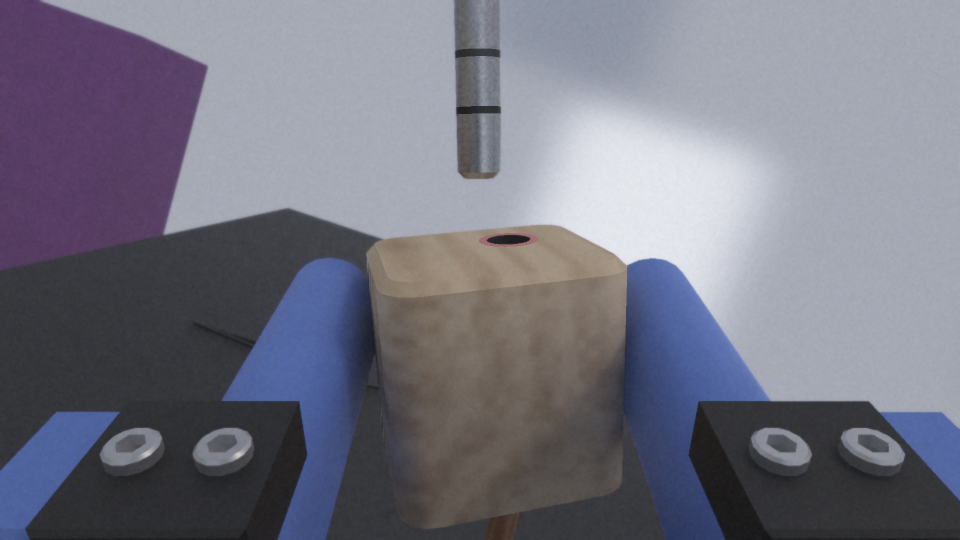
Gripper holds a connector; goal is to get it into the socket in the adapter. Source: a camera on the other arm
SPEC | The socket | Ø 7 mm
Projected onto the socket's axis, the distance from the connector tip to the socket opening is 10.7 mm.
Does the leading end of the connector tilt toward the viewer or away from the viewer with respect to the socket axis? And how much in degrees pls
3 degrees toward
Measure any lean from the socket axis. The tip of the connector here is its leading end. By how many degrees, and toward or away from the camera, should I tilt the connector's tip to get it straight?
3 degrees, away from the camera.
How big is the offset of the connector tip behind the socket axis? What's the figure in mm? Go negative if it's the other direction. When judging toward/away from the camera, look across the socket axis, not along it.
-5.6
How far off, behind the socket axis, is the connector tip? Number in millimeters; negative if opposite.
-5.6
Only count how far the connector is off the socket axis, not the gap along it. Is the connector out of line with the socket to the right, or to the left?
left
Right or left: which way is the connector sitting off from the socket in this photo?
left
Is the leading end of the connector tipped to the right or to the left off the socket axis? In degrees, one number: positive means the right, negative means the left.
-1
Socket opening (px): [508, 239]
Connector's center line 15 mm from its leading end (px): [477, 70]
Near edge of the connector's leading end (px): [479, 179]
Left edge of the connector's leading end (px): [464, 178]
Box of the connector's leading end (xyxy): [464, 176, 494, 179]
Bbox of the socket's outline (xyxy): [486, 234, 530, 244]
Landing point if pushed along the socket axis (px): [482, 249]
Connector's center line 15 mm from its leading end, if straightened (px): [474, 69]
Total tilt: 4 degrees
